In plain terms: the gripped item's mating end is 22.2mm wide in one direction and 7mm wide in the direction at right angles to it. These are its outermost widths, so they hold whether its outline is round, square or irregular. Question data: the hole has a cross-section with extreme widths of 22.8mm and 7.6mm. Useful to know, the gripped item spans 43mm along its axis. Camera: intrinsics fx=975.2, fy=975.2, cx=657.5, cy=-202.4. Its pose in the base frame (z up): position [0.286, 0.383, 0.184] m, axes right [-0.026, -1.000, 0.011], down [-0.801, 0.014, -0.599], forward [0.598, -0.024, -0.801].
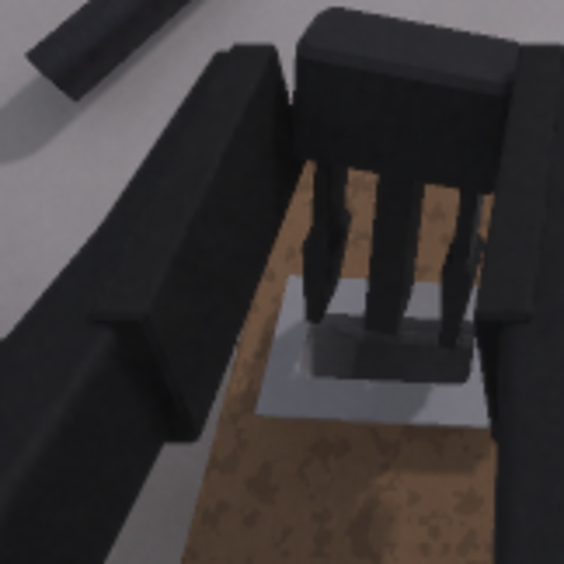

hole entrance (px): (389, 348)
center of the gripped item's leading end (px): (388, 312)
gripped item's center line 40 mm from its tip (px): (414, 67)
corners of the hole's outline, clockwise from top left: (312, 312), (478, 320), (469, 385), (297, 376)
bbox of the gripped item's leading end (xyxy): [303, 277, 468, 350]
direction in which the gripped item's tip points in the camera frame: [-0.18, 0.91, 0.37]
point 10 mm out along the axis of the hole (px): (372, 336)
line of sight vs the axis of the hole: 14.8°

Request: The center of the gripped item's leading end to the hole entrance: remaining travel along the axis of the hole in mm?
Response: Hard to tell when looking along the axis: about 0 to 11 mm. A side view would settle it.
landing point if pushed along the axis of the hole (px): (395, 319)

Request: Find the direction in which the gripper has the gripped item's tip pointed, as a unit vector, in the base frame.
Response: [-0.51, 0.18, -0.84]

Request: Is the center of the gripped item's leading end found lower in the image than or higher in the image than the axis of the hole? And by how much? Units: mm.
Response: higher, 3.5 mm

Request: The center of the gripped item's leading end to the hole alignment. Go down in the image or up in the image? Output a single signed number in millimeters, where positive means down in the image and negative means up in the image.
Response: 3.5

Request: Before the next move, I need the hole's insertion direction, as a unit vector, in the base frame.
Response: [0.00, 0.00, -1.00]

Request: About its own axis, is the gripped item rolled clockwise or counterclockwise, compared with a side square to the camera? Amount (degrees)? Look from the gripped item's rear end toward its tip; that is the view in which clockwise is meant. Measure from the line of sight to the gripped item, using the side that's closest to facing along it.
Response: clockwise, 13.0°

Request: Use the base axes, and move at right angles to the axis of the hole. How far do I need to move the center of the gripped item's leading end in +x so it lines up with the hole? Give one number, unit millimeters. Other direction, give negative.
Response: -3.5

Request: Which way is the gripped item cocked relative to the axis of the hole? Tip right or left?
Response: left

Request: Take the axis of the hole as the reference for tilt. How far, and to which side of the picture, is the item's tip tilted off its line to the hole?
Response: 9.8° to the left

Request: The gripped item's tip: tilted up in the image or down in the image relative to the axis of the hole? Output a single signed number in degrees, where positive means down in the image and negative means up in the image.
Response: 30.8

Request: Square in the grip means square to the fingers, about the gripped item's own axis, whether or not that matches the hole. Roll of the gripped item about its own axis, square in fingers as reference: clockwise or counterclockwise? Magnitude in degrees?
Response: clockwise, 3.8°

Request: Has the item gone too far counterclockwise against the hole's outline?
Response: No

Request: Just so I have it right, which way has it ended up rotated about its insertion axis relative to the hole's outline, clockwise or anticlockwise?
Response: Clockwise
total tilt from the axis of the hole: 32.7°
